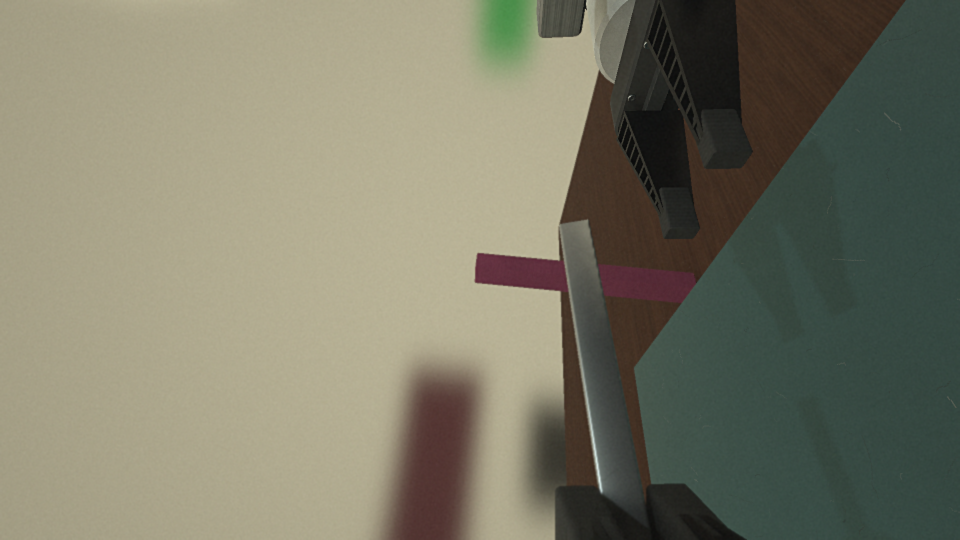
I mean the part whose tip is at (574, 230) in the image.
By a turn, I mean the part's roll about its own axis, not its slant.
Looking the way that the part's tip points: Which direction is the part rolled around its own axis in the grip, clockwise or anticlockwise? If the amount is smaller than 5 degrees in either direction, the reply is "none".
Anticlockwise
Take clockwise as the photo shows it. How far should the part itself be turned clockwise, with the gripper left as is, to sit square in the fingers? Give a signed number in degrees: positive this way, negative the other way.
15
